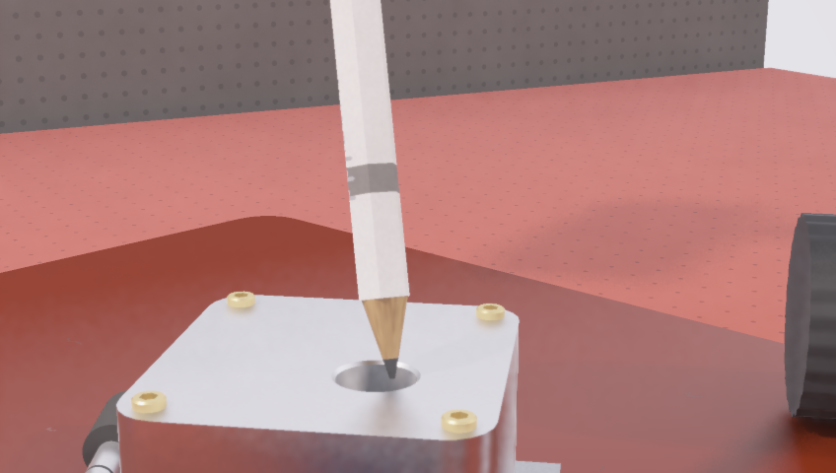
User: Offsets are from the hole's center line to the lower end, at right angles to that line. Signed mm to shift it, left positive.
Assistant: 2.6 mm
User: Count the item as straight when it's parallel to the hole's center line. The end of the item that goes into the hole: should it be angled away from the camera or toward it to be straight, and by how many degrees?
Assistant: Away from the camera, 18°
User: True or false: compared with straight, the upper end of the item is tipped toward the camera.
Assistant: False
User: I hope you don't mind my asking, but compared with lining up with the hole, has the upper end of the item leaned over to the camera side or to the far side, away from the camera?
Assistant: Far side
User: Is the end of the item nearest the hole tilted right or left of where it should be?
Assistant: right
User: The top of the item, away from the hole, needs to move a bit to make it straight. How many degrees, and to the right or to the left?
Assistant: 6° to the right
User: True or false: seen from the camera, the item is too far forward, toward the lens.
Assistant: True
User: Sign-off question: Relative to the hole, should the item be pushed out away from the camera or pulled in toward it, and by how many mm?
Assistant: Out away from the camera, 2.1 mm
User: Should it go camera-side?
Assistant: No.
